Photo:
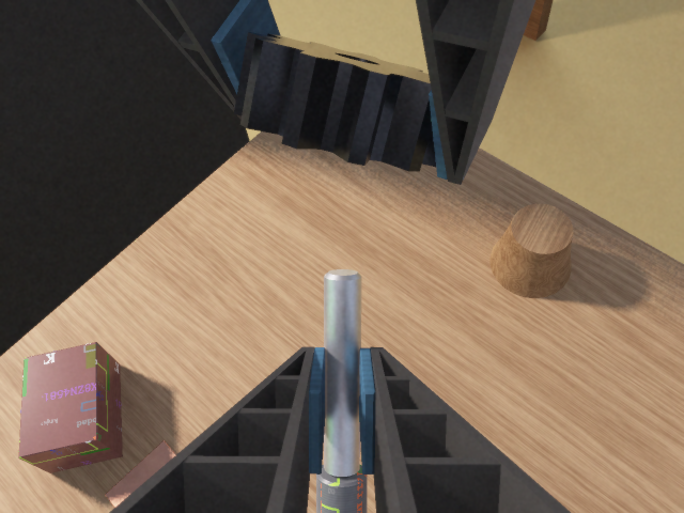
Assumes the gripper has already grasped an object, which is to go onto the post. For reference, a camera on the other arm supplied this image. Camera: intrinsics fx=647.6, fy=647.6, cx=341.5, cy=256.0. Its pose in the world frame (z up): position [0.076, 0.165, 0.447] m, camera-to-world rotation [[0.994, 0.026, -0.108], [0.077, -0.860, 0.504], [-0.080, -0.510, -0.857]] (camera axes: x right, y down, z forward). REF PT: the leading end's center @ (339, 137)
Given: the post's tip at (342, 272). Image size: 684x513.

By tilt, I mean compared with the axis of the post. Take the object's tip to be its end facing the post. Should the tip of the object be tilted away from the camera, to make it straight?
No

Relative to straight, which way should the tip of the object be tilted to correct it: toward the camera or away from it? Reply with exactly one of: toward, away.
toward

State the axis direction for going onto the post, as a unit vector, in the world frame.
[0.00, -0.75, -0.66]

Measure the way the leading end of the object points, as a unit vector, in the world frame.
[-0.24, -0.62, -0.74]

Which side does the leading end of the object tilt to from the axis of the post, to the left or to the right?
left

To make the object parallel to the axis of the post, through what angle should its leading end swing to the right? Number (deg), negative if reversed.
13.0

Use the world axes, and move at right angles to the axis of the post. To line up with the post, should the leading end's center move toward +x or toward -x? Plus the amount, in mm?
0.8 mm +x

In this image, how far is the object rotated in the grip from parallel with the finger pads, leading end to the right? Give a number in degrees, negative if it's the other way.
-2.0

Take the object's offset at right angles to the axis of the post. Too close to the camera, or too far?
Too close.

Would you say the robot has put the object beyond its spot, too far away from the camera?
No
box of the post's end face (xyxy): [328, 269, 357, 275]
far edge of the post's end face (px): (342, 269)
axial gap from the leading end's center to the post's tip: 29.8 mm
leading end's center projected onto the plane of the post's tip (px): (338, 274)
